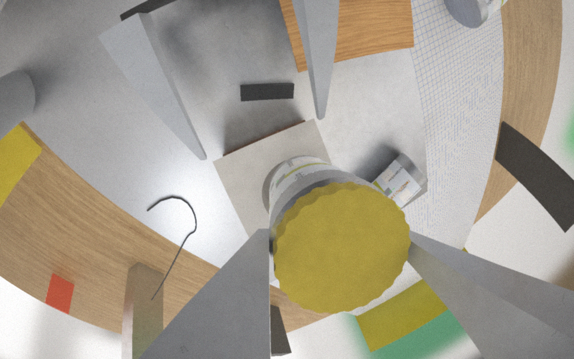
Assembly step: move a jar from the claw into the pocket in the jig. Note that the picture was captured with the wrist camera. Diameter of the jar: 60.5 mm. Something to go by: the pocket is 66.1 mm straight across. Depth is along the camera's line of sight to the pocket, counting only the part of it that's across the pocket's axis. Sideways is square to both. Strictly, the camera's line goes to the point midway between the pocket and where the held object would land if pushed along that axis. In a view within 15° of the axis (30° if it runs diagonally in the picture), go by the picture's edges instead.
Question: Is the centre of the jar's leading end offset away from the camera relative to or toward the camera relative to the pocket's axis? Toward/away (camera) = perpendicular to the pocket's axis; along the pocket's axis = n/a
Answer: toward
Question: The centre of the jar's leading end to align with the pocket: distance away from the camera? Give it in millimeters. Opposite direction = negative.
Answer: 4
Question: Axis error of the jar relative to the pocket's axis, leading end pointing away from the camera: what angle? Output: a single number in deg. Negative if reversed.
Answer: 0
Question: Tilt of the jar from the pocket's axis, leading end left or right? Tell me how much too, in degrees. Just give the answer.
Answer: 0 degrees
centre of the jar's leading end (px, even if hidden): [303, 189]
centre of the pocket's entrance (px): [297, 194]
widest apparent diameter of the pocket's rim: 71 px
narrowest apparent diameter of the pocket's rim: 68 px
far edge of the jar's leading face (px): [317, 215]
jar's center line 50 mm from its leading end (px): [314, 206]
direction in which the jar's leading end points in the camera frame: [-0.07, -0.19, 0.98]
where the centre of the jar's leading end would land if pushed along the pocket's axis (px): [302, 187]
